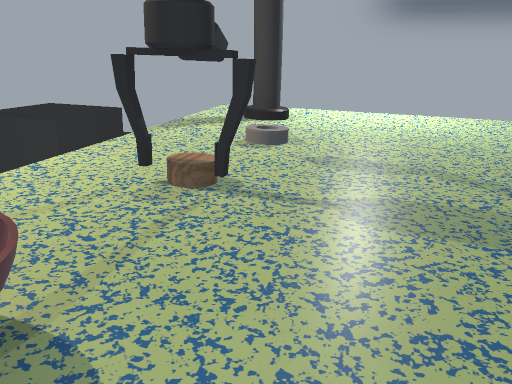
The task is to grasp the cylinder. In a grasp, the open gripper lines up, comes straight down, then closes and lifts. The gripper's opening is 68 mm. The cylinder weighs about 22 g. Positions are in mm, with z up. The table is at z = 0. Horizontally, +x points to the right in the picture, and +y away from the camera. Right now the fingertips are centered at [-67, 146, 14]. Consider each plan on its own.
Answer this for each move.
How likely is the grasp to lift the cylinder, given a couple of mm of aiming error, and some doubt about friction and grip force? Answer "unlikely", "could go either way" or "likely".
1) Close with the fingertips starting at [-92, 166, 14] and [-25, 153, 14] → likely
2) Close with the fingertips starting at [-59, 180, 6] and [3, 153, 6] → unlikely
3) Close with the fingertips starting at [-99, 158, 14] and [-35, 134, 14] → could go either way
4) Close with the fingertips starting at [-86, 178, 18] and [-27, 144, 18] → likely
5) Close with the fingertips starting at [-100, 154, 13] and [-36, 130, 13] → unlikely
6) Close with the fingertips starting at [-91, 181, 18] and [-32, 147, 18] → likely
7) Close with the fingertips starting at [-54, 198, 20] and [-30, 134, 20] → unlikely
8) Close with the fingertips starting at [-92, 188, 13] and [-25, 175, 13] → unlikely
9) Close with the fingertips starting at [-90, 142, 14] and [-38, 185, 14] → likely
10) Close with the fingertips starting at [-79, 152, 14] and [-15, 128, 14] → unlikely
